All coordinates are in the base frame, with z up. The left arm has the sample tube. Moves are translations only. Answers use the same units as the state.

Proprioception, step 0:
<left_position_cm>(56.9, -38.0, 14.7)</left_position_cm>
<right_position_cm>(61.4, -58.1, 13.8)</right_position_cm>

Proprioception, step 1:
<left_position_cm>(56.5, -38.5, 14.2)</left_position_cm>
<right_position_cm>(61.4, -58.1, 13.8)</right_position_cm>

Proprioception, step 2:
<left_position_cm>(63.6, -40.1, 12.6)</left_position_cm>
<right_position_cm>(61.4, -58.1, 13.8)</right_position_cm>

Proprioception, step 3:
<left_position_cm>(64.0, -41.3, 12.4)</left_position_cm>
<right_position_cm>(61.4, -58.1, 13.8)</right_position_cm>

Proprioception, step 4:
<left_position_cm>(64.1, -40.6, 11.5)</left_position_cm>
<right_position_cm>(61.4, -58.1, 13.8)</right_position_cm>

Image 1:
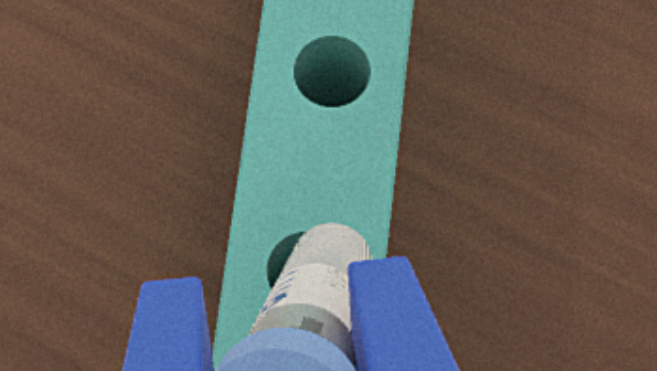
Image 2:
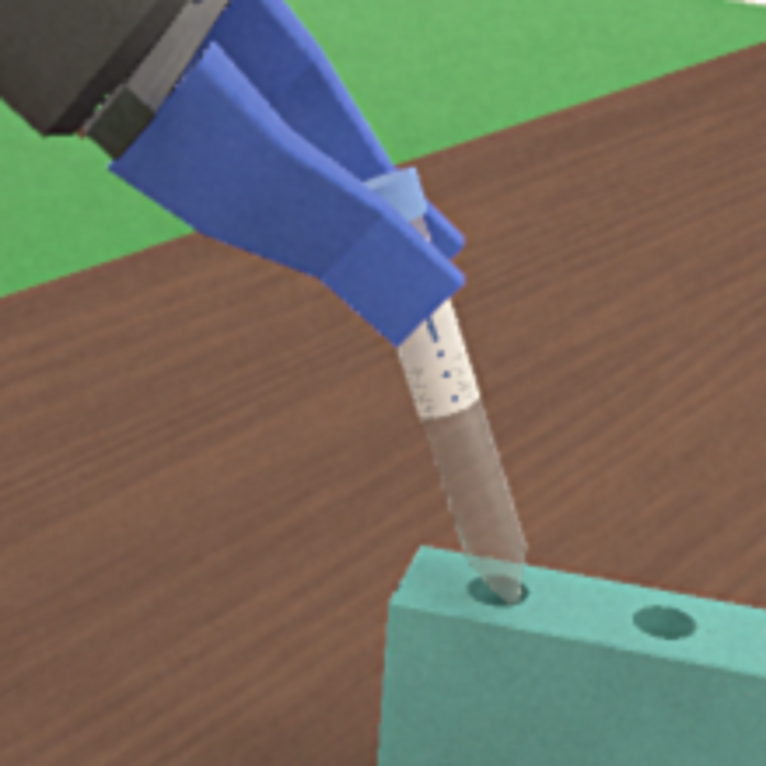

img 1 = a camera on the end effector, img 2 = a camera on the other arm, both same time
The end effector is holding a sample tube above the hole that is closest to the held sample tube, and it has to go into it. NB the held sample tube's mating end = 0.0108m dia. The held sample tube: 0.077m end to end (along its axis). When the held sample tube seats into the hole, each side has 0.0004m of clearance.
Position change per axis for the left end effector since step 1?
(7.6, -2.1, -2.7)
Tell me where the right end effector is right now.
(61.4, -58.1, 13.8)
